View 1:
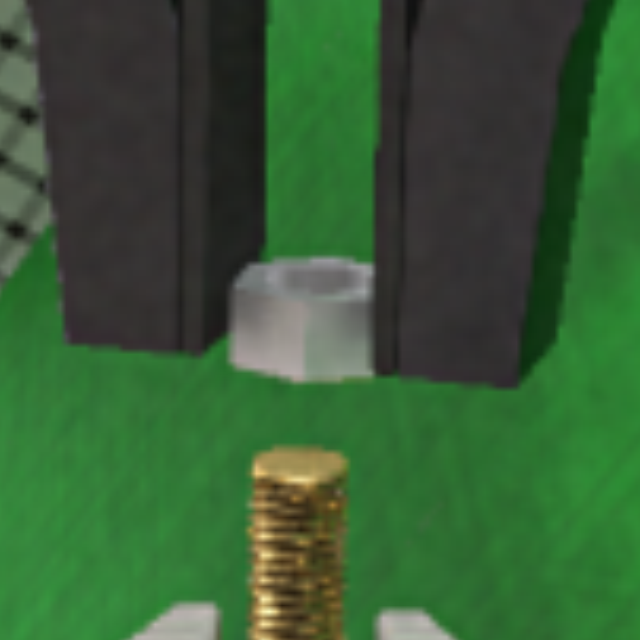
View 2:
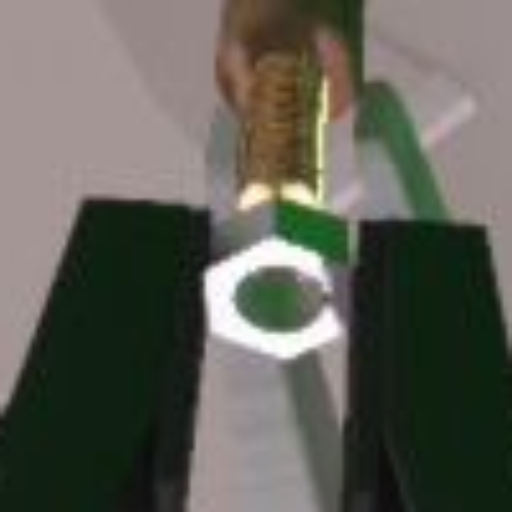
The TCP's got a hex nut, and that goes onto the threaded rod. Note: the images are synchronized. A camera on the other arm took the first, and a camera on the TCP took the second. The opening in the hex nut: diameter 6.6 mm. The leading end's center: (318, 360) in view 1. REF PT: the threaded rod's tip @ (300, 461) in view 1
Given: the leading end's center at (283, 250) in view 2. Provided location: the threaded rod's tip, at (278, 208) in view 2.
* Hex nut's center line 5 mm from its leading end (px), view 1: (319, 281)
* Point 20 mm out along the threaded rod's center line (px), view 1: (305, 141)
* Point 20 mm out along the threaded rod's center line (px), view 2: (262, 407)
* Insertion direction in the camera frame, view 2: [-0.02, -0.64, 0.77]
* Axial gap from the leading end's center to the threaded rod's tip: 0.61 cm
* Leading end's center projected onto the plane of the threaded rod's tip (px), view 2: (287, 193)
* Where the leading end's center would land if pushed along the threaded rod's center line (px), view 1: (316, 455)

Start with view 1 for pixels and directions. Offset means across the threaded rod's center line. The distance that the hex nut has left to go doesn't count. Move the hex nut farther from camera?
No

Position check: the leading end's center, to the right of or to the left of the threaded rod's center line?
Right

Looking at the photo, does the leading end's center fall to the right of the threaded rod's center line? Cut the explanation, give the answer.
Yes
